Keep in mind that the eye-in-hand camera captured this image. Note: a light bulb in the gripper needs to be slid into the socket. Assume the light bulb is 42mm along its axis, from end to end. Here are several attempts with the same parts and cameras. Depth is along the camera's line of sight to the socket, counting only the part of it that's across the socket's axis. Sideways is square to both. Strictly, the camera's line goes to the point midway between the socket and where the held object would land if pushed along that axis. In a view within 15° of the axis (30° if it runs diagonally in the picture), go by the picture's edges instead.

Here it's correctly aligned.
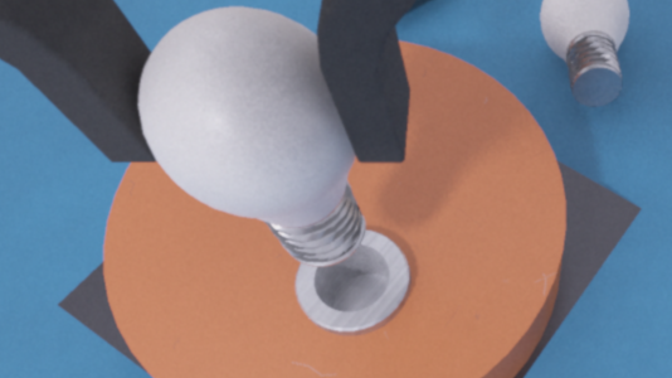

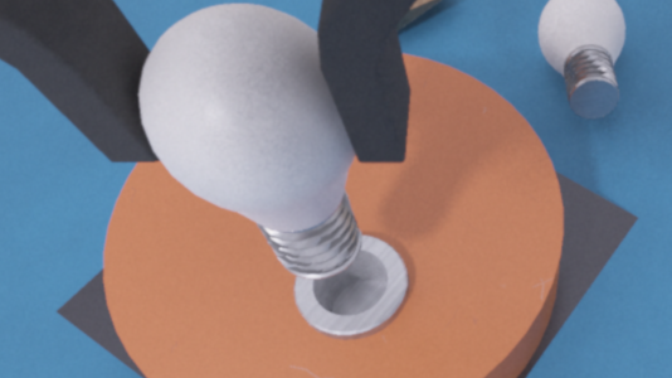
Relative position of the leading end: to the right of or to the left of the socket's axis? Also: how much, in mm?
1.4 mm left

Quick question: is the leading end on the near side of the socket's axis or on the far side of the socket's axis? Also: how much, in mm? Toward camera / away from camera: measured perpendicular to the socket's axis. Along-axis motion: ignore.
2.6 mm to the near side

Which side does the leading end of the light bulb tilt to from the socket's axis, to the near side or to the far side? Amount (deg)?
3 degrees to the near side

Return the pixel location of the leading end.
(320, 245)

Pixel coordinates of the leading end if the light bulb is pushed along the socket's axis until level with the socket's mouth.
(349, 295)

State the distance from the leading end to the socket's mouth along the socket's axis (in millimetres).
19.4

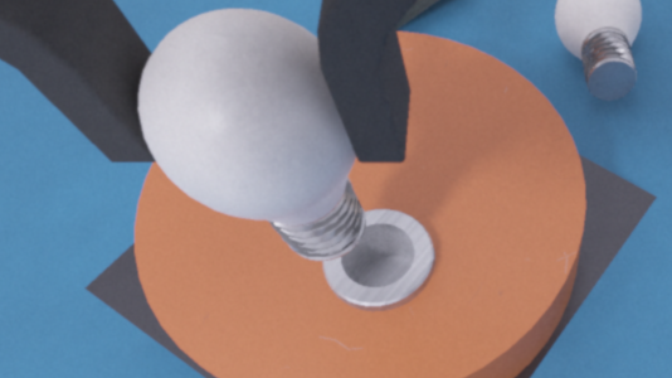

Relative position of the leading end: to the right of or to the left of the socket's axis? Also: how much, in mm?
6.1 mm left

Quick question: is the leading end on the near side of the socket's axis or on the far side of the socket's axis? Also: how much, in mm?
2.0 mm to the near side

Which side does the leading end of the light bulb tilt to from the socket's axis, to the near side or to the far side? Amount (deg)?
4 degrees to the far side

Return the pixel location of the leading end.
(325, 225)

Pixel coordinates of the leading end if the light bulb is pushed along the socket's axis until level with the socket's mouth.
(352, 275)

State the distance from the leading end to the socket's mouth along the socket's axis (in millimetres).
18.7

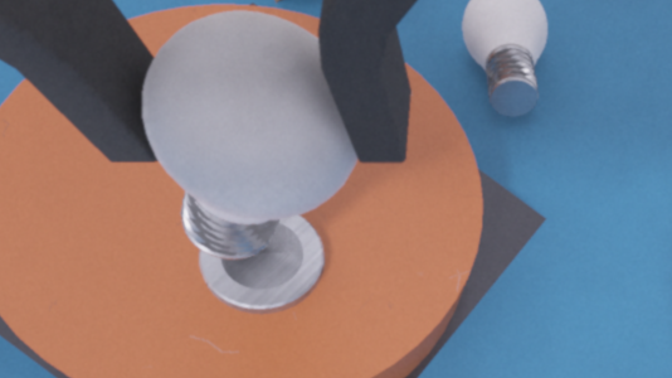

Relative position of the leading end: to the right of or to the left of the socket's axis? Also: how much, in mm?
3.7 mm left

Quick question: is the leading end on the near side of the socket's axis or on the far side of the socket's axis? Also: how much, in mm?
1.8 mm to the near side

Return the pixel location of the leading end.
(228, 222)

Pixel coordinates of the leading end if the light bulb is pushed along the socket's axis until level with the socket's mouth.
(244, 267)

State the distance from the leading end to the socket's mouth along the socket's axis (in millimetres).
17.3
